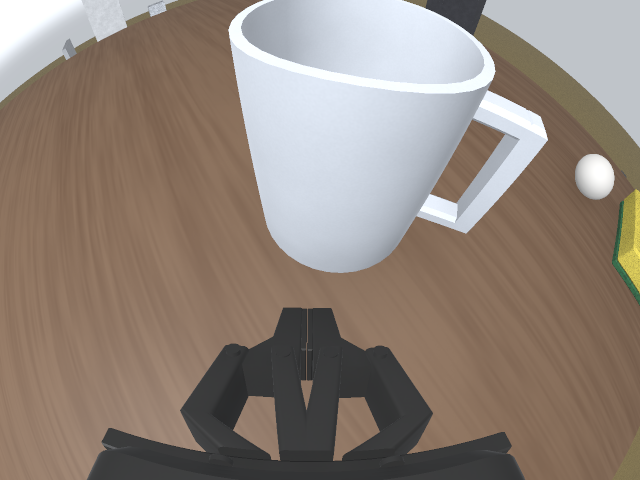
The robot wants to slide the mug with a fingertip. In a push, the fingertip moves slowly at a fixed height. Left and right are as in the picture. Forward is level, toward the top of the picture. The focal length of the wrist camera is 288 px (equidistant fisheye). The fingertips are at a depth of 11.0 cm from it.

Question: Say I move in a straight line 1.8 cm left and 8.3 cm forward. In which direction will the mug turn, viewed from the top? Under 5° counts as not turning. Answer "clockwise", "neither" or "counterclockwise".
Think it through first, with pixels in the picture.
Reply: The push goes from [307, 323] to [276, 159].
In the picture, it goes mostly up.
The center of mass is at [360, 152]. Projected to the push's height, it's at [352, 187].
The push's line passes left of the center of mass.
Pushing up, left of the center of mass, turns it clockwise.
Answer: clockwise

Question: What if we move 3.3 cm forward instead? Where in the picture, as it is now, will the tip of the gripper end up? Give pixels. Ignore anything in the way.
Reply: [308, 247]

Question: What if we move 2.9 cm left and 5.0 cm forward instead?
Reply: [246, 213]

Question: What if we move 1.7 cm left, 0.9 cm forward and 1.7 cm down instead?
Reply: [269, 309]
